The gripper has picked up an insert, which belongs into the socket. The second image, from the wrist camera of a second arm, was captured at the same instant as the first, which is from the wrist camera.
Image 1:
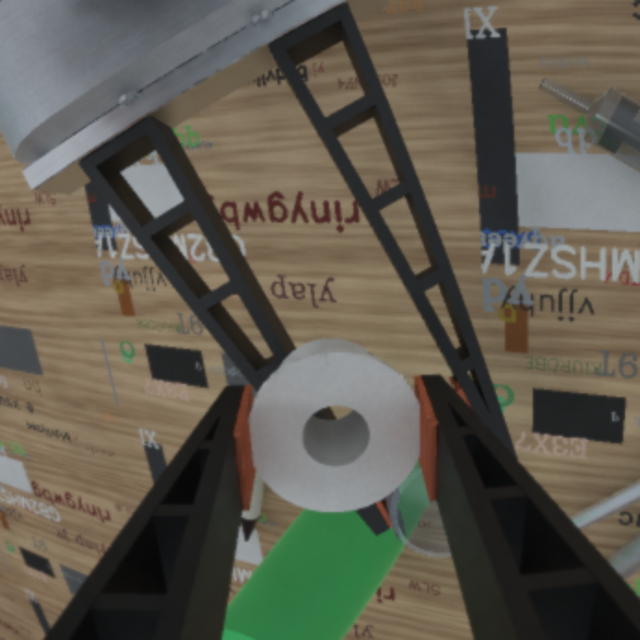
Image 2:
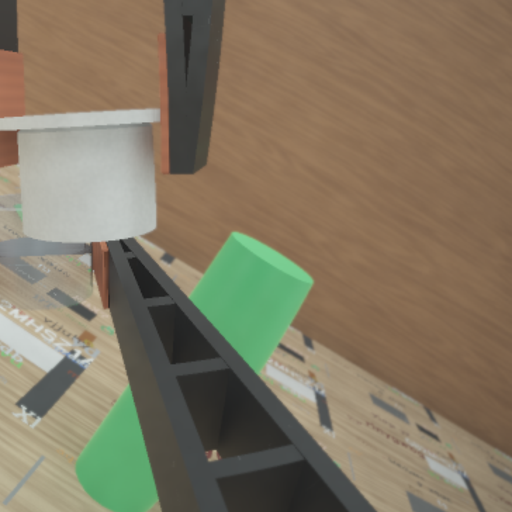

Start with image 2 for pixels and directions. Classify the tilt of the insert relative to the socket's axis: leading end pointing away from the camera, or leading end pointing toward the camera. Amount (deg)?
toward, 1 degree
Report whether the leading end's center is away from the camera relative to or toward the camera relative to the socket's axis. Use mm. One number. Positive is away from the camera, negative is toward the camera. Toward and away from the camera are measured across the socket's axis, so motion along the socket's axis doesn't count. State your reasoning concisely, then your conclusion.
Image 2: leading end at (89, 227), socket at (36, 199)
Image 1: leading end at (330, 393), socket at (449, 509)
Let g be the gap along the axis, d the offset away from image 2's camera, and s the offset to the right in image 2
s ≈ 11.0 mm
In image 2 it looks -5.4 mm out along the axis: 0.99 g + 0.15 d - 0.01 s = -5.4
In image 1 it looks -30.2 mm out along the axis: 0.55 g + 0.83 d + 0.1 s = -30.2
Solving: g = 0.4 mm, d = -38.0 mm
Answer: -38.0
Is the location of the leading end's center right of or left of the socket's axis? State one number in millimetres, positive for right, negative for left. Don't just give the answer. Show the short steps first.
Leading end at (89, 227), socket at (36, 199)
Gap along the axis ≈ 0.4 mm
Pushed straight in, it lands at (89, 229)
Its miss has a component of 51.6 px right
Scale that way ≈ 4.71 px/mm
Offset = 51.6 / 4.71 = 11.0 mm
Answer: +11.0
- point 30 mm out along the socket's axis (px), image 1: (475, 590)
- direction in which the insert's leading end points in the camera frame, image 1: [-0.04, -0.30, 0.95]
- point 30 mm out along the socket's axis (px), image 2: (30, 77)
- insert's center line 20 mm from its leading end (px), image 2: (84, 115)
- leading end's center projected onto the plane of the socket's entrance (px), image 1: (330, 392)
